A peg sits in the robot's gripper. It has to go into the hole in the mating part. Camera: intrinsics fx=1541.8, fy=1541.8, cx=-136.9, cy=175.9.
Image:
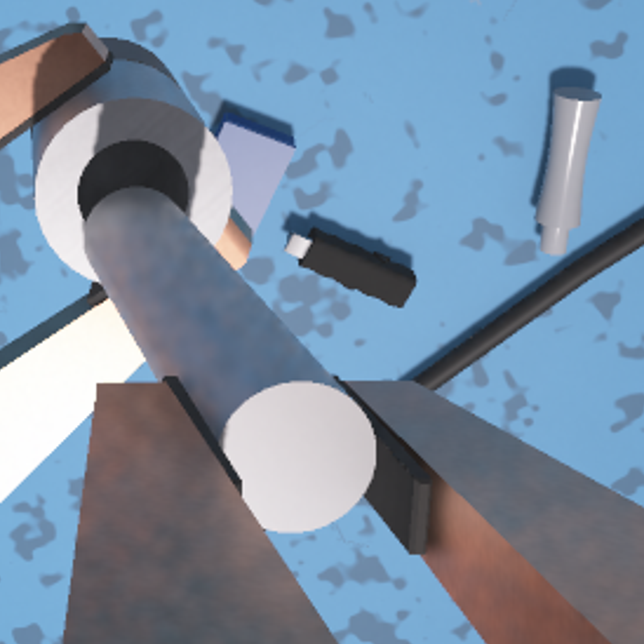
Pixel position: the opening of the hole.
(132, 194)
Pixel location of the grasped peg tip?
(135, 237)
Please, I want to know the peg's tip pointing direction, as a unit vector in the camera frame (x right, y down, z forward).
[-0.01, -0.22, 0.98]
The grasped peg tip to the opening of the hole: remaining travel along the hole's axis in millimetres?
Can't tell exactly when looking along the axis: about 0 to 12 mm. A look from the side would settle it.
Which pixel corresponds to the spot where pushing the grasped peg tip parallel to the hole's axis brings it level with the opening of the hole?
(134, 235)
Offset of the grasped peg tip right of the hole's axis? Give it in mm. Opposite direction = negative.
0
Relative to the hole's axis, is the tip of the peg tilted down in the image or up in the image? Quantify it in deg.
0.2° up
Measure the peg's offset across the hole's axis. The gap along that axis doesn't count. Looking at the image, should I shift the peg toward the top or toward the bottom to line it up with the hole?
Shift it toward the top of the image.
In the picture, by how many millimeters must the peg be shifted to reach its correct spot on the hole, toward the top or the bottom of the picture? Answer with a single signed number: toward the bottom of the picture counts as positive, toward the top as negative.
-5 mm
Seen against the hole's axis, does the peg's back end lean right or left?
right
